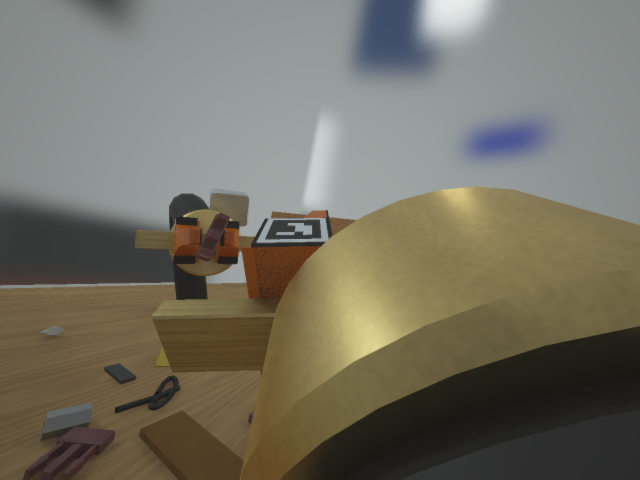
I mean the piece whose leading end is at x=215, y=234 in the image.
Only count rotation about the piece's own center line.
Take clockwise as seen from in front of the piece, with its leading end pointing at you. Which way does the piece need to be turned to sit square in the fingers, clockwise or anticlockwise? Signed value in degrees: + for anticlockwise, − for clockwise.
+21
